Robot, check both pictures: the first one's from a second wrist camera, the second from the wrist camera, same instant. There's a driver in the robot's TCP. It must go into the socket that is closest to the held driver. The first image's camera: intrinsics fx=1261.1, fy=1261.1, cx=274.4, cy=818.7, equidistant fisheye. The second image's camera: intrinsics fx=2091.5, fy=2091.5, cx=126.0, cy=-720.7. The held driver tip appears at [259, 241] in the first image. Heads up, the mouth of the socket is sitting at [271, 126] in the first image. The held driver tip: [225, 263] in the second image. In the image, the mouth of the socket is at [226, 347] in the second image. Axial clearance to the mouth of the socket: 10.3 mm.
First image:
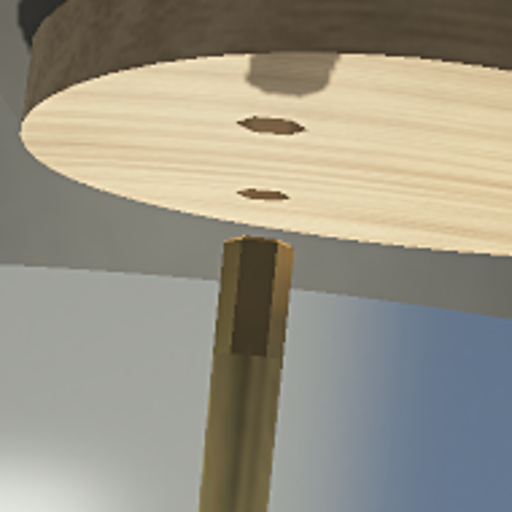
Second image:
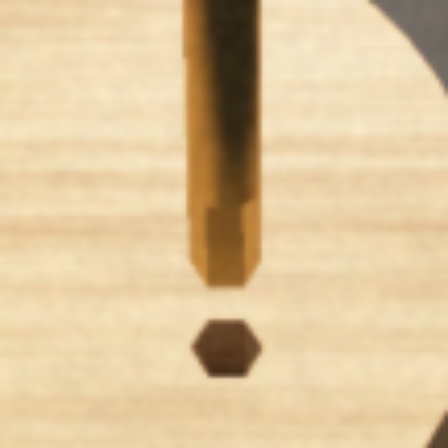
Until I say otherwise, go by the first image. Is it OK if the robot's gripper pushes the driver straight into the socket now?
Yes. It's lined up and straight, so push it straight in.
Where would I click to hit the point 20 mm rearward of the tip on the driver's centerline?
[236, 475]
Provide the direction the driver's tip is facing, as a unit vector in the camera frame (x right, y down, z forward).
[0.10, -0.96, -0.28]
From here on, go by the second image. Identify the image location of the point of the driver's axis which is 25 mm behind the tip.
[222, 39]
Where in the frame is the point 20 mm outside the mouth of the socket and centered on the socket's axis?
[224, 181]
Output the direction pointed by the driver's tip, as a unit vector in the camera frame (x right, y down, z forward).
[0.03, 0.89, 0.46]
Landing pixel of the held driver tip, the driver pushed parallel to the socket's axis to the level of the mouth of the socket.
[226, 346]
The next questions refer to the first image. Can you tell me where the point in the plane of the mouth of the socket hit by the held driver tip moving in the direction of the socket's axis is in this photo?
[271, 126]
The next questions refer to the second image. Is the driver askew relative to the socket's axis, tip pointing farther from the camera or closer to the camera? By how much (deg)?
0°
